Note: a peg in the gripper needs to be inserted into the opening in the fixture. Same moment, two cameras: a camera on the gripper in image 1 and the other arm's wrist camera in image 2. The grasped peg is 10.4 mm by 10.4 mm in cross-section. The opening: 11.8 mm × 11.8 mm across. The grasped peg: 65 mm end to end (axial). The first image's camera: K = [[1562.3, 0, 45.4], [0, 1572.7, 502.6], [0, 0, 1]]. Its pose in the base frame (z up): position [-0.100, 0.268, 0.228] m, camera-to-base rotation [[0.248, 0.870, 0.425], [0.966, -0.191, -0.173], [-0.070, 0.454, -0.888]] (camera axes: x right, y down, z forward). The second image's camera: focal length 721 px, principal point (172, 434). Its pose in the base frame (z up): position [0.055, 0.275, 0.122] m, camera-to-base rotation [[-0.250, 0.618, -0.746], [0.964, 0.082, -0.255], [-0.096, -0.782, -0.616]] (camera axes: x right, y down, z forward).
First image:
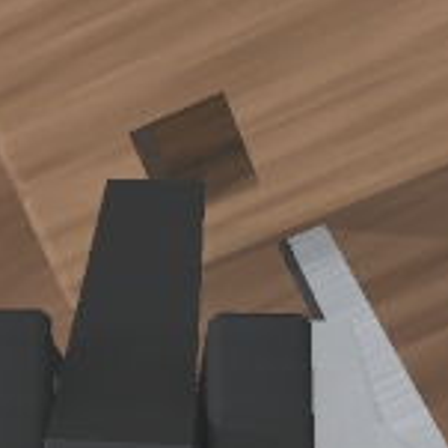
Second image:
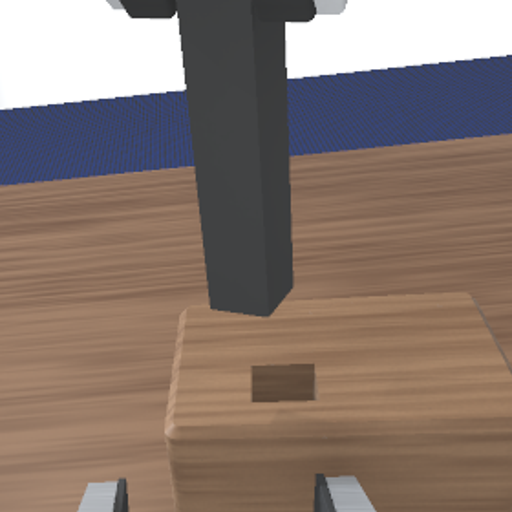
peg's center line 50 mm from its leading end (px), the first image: (128, 423)
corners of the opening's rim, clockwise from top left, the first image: (128, 132), (223, 91), (260, 184), (167, 223)
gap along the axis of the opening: 17.5 mm
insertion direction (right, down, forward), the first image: [0.07, -0.45, 0.89]
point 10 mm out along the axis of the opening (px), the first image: (196, 182)
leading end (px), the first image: (154, 227)
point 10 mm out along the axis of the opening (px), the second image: (283, 334)
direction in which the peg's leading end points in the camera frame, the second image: [0.13, 0.78, 0.61]
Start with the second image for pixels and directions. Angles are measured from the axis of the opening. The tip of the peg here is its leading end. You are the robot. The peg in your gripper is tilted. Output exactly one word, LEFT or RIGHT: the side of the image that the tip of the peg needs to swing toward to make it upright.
LEFT
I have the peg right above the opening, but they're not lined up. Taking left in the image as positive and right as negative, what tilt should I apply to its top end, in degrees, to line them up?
-2°
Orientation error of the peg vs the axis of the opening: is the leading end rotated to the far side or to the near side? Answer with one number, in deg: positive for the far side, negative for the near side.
0
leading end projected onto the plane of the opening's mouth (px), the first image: (155, 182)
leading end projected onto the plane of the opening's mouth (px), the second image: (254, 385)
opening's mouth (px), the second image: (283, 382)
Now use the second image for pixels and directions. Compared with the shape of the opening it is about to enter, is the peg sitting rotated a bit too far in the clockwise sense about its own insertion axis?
Yes
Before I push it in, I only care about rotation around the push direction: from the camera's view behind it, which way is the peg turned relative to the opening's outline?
Clockwise
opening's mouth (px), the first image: (194, 158)
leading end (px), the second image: (252, 299)
